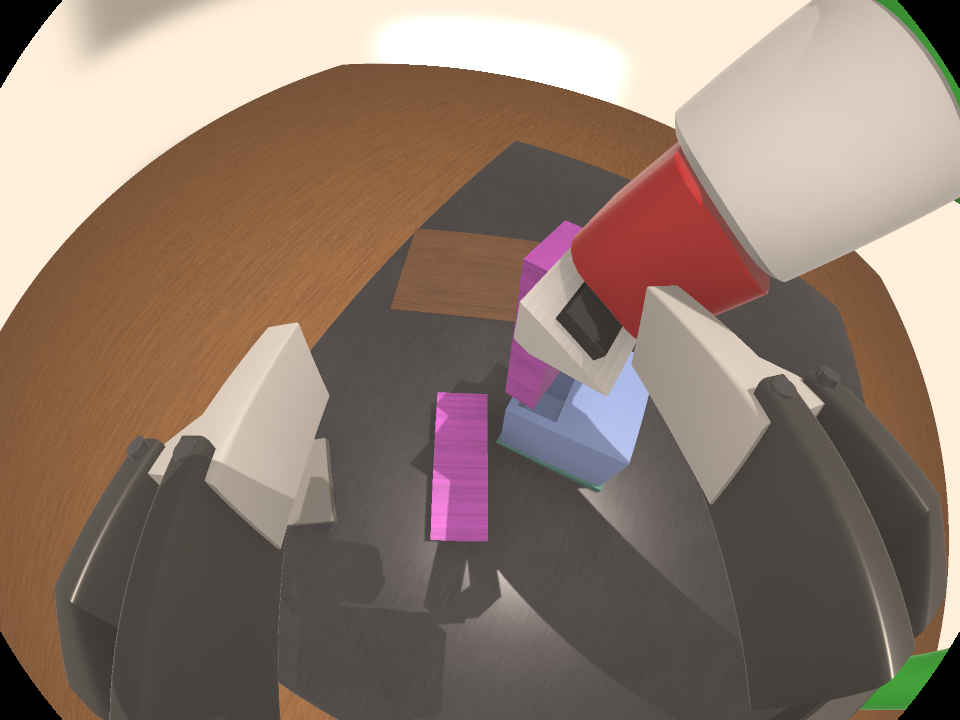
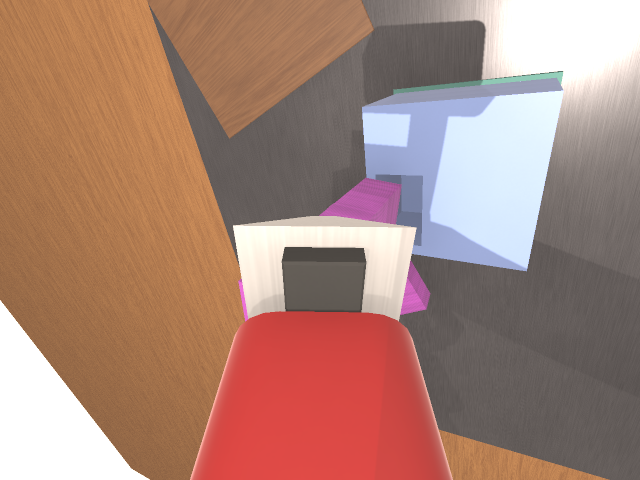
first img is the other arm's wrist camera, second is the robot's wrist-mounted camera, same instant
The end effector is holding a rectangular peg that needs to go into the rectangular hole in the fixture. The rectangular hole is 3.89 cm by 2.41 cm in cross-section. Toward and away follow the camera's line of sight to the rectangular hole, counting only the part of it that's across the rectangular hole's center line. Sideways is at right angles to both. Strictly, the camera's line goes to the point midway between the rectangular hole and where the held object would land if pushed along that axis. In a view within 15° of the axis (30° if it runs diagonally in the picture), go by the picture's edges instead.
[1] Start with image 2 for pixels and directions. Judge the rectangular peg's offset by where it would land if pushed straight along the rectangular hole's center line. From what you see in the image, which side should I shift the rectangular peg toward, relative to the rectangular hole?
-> The right
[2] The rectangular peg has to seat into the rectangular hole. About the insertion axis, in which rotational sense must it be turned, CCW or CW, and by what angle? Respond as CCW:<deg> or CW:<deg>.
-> CCW:9
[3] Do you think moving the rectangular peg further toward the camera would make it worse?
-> No
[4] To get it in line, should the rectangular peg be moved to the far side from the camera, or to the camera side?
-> To the camera side, 6.5 mm.
